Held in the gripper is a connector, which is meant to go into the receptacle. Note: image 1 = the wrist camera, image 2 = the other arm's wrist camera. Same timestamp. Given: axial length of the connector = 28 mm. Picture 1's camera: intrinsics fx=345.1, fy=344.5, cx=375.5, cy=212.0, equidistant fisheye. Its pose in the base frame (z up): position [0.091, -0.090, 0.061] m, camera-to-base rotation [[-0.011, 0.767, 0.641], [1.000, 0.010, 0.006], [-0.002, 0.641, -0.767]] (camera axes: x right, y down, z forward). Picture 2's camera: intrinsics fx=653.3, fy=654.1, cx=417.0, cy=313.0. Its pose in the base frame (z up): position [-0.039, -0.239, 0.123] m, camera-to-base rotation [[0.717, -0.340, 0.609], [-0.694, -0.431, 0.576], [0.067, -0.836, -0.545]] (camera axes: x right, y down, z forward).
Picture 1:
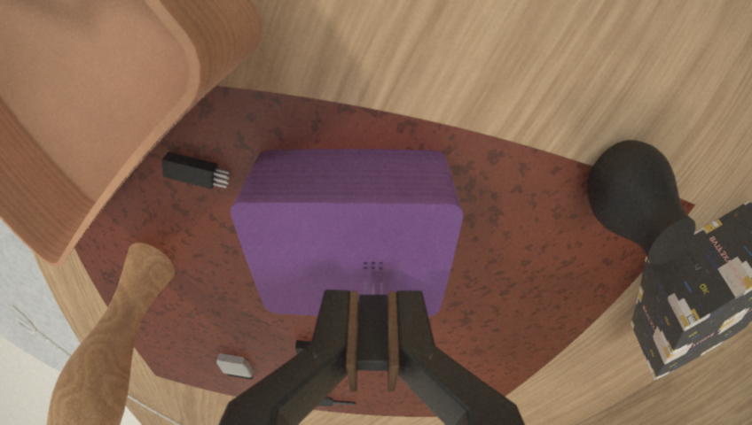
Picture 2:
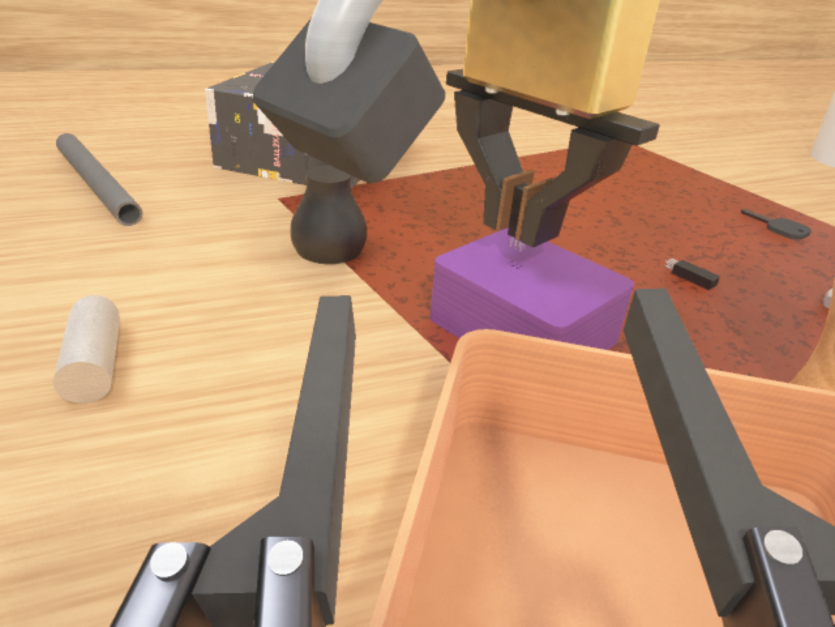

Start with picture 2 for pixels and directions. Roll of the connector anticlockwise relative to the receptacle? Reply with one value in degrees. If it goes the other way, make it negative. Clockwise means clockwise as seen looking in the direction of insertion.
0
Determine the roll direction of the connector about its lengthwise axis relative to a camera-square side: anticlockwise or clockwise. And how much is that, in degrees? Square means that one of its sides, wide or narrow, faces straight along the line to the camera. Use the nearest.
Hard to tell from this view: somewhere between 75° clockwise and 29° clockwise. I'd look again from closer, or from another side.
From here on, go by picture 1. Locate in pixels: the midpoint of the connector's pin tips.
(373, 285)
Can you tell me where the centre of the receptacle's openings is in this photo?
(373, 266)
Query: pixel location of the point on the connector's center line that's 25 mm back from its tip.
(372, 355)
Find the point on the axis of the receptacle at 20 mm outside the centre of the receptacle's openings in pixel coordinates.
(373, 315)
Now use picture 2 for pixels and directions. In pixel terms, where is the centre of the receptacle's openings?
(514, 264)
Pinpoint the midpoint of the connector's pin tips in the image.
(517, 247)
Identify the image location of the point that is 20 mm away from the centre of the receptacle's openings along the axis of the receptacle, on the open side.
(521, 224)
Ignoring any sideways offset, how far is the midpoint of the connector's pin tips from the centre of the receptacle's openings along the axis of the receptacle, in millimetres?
8.5 mm
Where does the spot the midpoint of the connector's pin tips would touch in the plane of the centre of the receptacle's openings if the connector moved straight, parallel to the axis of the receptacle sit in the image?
(514, 264)
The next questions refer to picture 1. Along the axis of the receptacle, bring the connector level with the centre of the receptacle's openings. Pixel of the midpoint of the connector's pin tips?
(373, 266)
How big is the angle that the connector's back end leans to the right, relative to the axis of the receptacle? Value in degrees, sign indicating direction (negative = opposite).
0
